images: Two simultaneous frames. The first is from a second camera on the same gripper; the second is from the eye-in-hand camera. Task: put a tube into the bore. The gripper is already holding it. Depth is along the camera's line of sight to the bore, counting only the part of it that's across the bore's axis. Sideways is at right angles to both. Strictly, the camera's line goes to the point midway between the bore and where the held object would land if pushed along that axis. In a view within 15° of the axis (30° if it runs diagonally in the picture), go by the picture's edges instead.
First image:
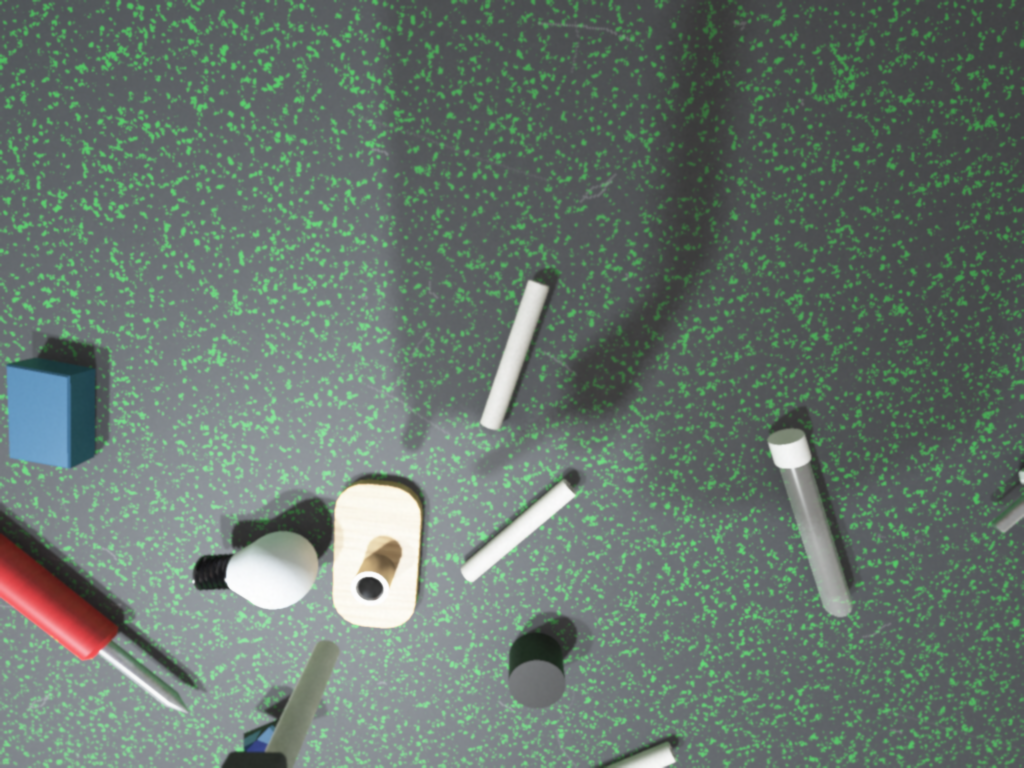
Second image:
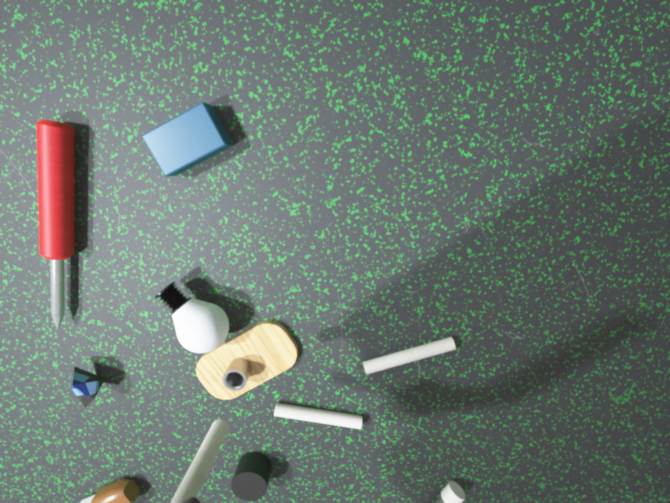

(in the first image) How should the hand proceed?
Tilt the tube's rear end 4° closer to the camera, pivoting on its tip. Shift the tube 0.004 m right and 0.007 m farther from the camera. Then guide it straight in.
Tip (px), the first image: x=326, y=650
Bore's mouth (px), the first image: x=369, y=588
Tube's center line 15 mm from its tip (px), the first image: x=305, y=699
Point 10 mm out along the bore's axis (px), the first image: x=361, y=607
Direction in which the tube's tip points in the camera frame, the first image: [0.01, -0.31, 0.95]
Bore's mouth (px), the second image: x=234, y=380
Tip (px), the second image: x=220, y=426
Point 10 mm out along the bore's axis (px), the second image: x=228, y=392
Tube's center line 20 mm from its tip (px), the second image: x=199, y=469
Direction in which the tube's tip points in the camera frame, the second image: [0.07, -0.29, 0.96]
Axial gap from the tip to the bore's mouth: 0.039 m
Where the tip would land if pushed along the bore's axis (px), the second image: x=245, y=371
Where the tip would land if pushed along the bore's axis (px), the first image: x=366, y=567
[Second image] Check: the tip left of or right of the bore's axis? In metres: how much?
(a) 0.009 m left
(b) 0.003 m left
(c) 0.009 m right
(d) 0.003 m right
d
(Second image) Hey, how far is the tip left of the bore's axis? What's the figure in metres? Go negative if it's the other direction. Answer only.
-0.003
